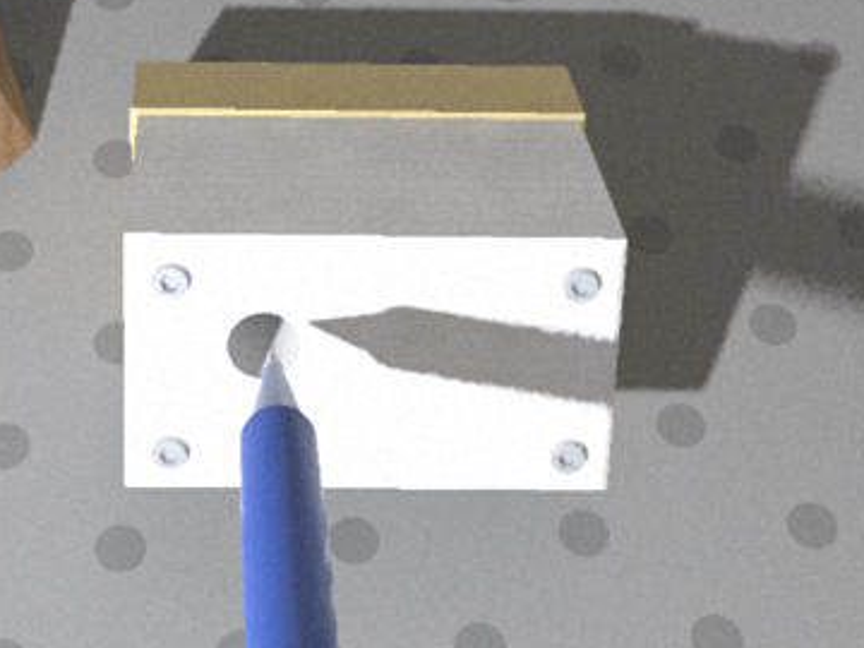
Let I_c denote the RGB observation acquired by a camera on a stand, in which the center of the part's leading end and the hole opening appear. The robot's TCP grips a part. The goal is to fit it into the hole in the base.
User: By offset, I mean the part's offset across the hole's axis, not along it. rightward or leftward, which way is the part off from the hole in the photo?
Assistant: rightward
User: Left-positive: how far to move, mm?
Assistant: 1.0 mm
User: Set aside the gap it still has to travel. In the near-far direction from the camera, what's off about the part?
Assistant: It's too near the camera.
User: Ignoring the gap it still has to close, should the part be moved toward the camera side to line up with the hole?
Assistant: No
